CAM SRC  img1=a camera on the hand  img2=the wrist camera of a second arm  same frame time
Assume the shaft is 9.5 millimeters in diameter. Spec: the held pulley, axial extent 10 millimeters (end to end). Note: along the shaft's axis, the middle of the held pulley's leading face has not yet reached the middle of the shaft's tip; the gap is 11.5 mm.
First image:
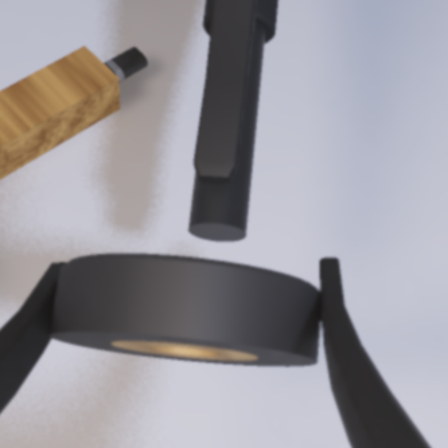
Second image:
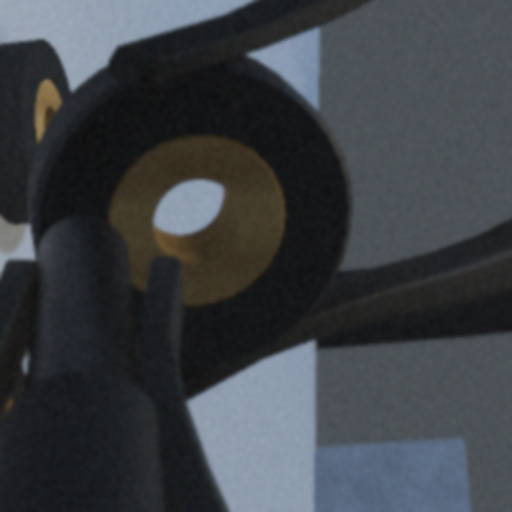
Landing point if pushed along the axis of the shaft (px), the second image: (205, 260)
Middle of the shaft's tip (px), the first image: (217, 233)
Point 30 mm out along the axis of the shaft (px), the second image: (84, 168)
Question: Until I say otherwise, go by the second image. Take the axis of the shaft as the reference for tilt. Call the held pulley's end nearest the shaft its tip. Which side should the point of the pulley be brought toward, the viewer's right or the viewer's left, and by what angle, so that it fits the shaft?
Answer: The viewer's left, 5°
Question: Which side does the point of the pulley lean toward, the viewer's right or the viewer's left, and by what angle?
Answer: The viewer's right, 5°
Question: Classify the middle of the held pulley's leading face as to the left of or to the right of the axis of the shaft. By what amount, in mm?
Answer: Right, 13 mm
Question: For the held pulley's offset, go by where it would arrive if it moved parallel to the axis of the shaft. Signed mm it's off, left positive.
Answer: -13 mm
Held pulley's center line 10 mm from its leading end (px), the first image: (185, 350)
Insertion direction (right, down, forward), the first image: [0.07, -0.93, 0.36]
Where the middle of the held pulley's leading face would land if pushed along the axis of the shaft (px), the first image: (202, 205)
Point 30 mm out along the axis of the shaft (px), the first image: (196, 423)
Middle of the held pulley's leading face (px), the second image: (197, 222)
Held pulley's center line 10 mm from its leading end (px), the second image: (182, 195)
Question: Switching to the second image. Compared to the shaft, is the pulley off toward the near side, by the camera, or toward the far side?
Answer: Toward the far side, 2 mm.
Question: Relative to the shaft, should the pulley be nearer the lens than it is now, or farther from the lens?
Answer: Nearer
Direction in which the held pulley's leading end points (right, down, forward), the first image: [0.09, -0.96, 0.27]
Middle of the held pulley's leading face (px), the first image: (193, 280)
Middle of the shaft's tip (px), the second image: (83, 258)
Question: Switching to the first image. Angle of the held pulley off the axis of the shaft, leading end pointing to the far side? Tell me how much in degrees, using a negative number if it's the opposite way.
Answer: -6
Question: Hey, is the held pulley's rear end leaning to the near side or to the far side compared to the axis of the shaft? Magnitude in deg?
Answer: Far side, 6 degrees
